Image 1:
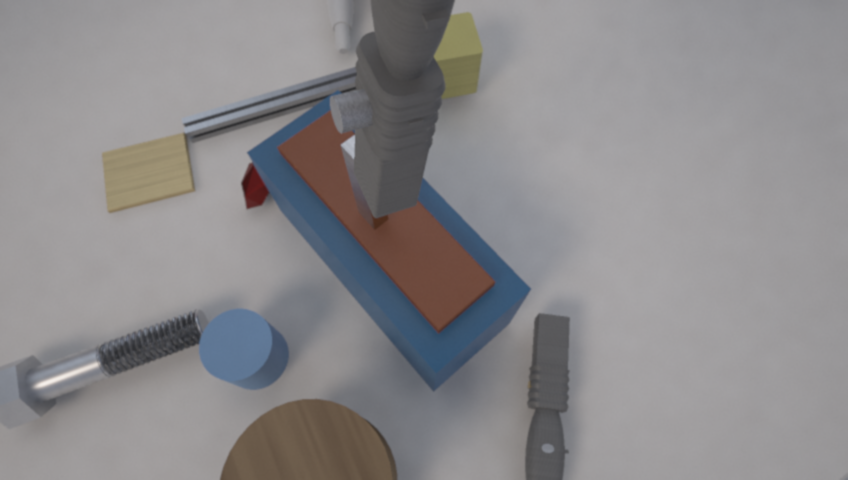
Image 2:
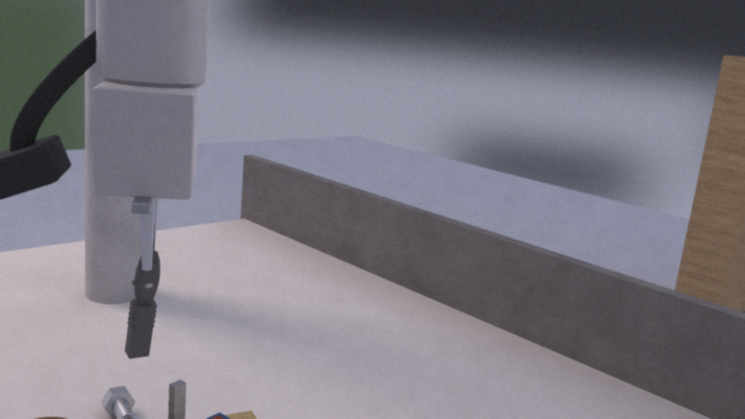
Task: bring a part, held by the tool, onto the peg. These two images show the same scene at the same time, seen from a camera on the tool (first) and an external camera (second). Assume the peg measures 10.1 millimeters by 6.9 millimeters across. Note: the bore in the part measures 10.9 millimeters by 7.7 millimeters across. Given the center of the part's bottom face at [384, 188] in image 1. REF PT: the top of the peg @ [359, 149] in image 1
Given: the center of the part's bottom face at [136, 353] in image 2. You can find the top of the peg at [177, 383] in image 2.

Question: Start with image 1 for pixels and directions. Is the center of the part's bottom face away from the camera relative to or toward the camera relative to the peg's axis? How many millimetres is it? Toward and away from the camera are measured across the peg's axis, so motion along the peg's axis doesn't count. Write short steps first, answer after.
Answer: Image 1: bottom at [384, 188], peg at [359, 149]
Image 2: bottom at [136, 353], peg at [177, 383]
Let g be the gap along the axis, d the offset away from image 1's camera, and s the offset to the right in image 1
s ≈ 4.8 mm
In image 1 it looks -10.1 mm out along the axis: 0.52 g + 0.85 d - 0.02 s = -10.1
In image 2 it looks 21.1 mm out along the axis: 0.88 g + 0.07 d - 0.46 s = 21.1
Solving: g = 28.8 mm, d = -29.4 mm
Final answer: 29.4 mm toward
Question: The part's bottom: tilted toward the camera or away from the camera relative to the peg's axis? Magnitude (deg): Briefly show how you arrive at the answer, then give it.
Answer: Bottom at [384, 188]
50 mm back along its center line: [406, 17]
If it were straight, that would be at [363, 41]
The difference has a component of 20.7 px away from the camera
At about 5.03 px/mm, that's 20.7 / 5.03 = 4.1 mm
Its upper end leans asin(4.1 / 50) = 5° that way, so its bottom points toward the camera
Final answer: 5 degrees toward
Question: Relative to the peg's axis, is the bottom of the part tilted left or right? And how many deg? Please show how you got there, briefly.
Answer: Bottom at [384, 188]
50 mm back along its center line: [406, 17]
If it were straight, that would be at [363, 41]
The difference has a component of 47.7 px right
At about 6.33 px/mm, that's 47.7 / 6.33 = 7.5 mm
Its upper end leans asin(7.5 / 50) = 9° that way, so its bottom points left
Final answer: 9 degrees left
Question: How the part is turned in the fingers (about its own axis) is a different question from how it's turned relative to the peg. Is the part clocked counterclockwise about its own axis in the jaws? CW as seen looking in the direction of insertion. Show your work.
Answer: Across its bottom, its midline runs from [363, 194] to [406, 182]
Square in the fingers, that would run from [361, 186] to [407, 189]
So it's rolled about 24° counterclockwise
Final answer: Yes
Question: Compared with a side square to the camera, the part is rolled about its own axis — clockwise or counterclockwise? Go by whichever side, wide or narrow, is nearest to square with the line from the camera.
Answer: Counterclockwise
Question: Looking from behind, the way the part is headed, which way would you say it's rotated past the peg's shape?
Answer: Clockwise.
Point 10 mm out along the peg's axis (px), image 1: [356, 131]
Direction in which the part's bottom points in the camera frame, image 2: [-0.23, 0.91, 0.34]
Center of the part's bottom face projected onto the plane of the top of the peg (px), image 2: [136, 390]
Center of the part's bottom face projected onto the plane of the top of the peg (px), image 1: [391, 233]
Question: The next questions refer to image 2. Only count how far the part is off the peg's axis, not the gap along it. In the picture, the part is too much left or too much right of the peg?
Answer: Too much left
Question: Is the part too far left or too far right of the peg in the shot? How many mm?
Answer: Left, 28.5 mm
